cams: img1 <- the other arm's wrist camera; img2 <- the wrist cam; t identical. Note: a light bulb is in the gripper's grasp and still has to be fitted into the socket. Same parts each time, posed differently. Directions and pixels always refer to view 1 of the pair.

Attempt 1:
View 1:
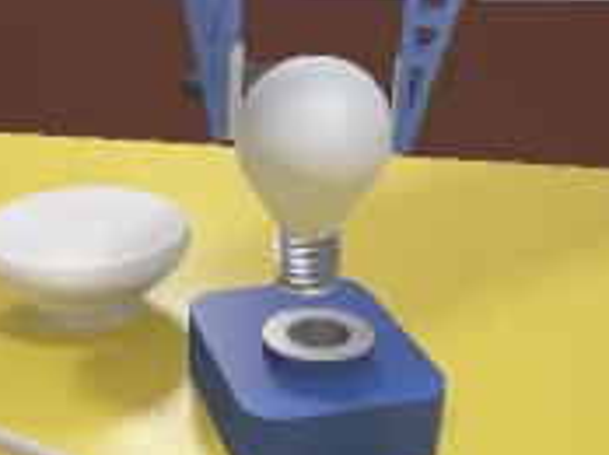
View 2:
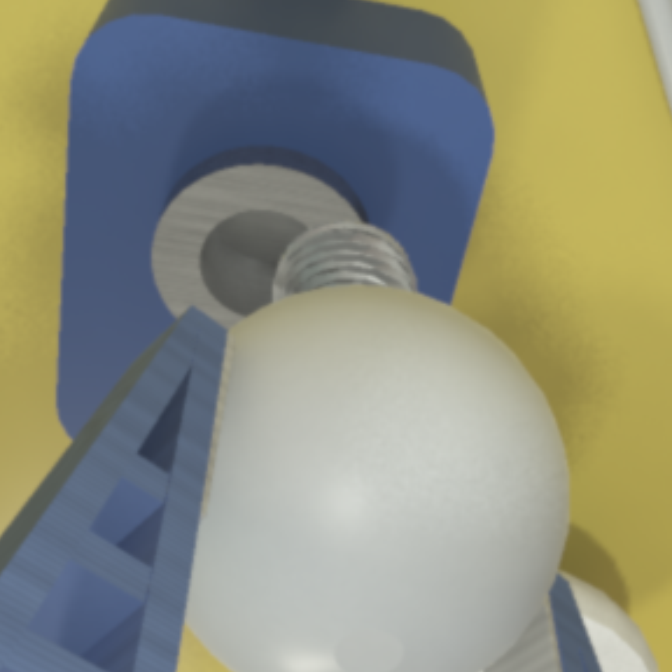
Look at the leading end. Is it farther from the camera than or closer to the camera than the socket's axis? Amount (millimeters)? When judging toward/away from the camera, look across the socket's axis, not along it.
Closer, 16 mm
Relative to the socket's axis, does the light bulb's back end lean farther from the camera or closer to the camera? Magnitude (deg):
Closer, 2 deg
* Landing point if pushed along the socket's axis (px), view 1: [303, 360]

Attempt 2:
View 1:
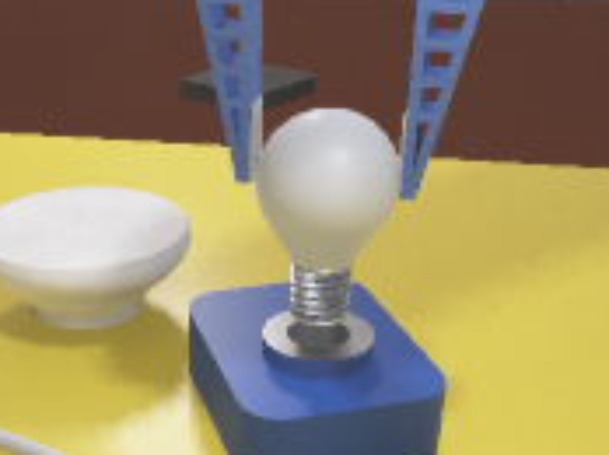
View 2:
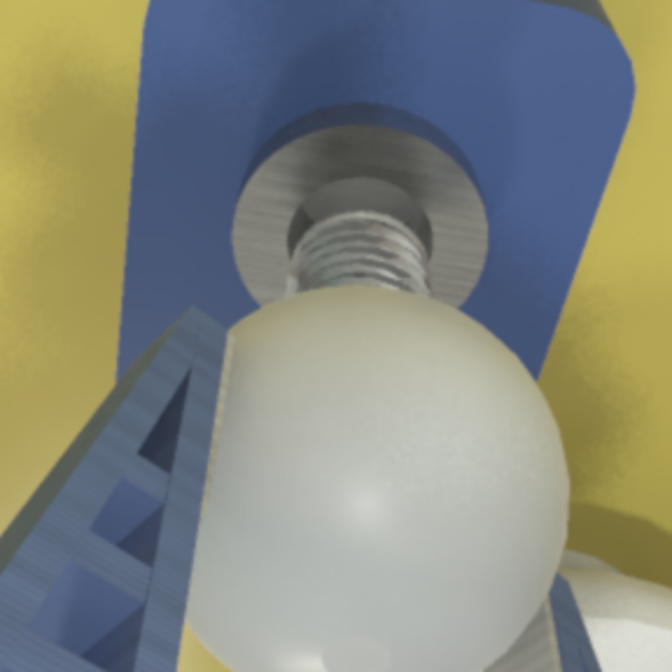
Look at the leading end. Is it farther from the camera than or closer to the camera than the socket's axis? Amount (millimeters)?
0 mm
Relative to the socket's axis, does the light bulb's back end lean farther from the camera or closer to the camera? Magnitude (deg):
0 deg
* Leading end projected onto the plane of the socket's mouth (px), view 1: [318, 333]

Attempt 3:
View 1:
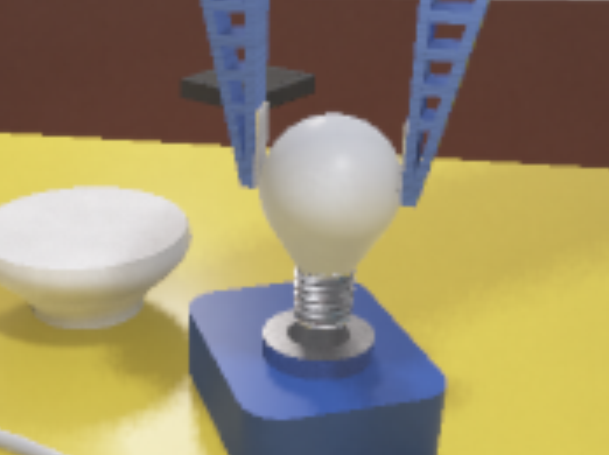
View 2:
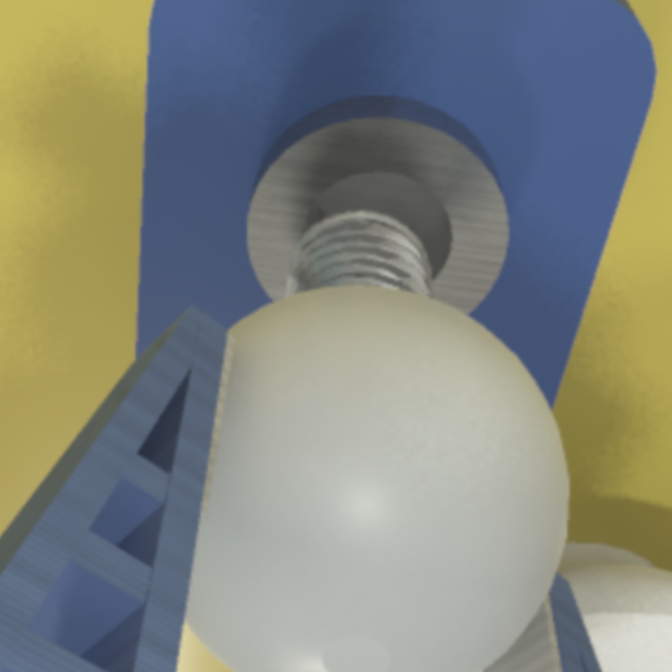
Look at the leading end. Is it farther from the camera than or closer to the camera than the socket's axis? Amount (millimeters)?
Farther, 3 mm
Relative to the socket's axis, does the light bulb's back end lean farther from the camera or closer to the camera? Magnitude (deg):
0 deg
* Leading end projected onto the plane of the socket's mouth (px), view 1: [321, 328]

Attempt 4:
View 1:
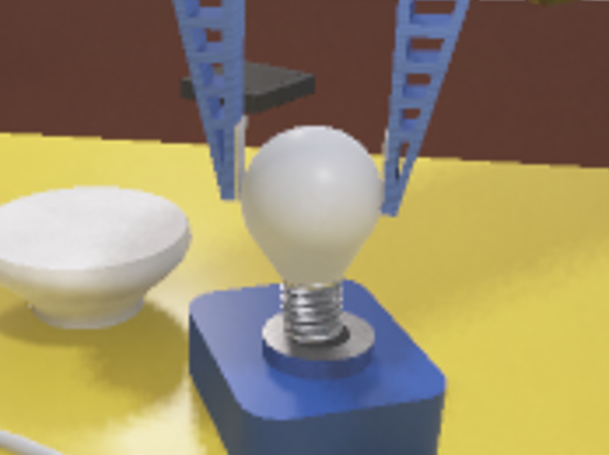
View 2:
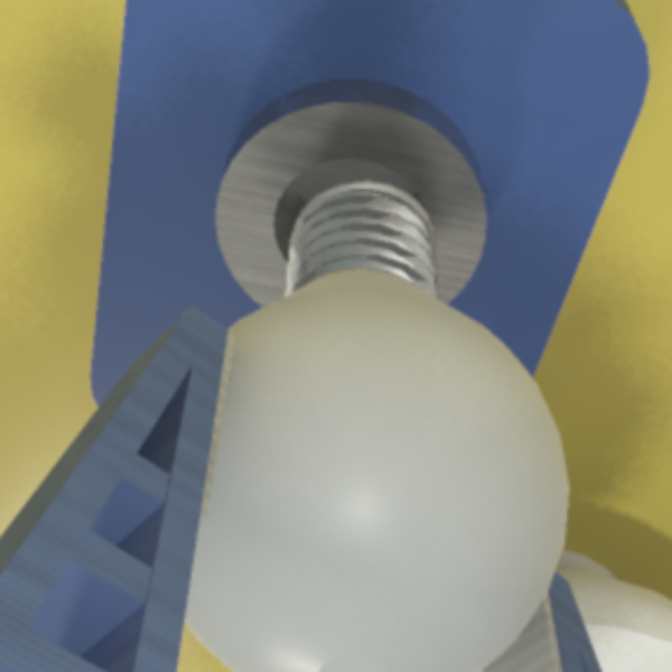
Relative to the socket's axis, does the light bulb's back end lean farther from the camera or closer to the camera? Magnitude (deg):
Farther, 4 deg
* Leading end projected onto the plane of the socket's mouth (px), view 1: [312, 333]
